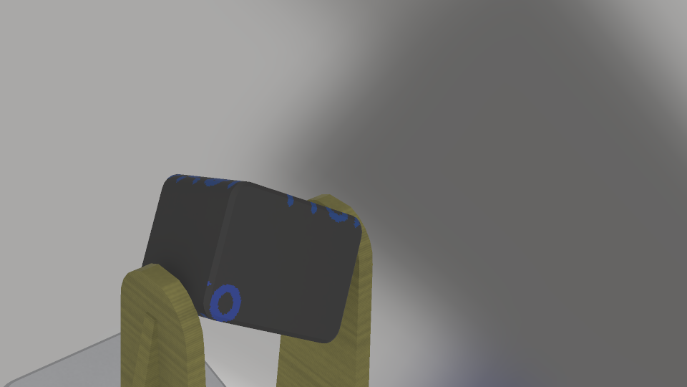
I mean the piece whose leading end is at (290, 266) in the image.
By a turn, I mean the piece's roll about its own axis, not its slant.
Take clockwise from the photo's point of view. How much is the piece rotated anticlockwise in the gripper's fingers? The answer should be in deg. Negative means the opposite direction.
-32

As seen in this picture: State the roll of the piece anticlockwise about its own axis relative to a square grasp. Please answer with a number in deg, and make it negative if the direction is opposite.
-32

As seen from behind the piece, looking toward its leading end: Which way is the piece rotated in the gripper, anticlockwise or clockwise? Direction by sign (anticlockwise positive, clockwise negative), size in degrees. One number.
32
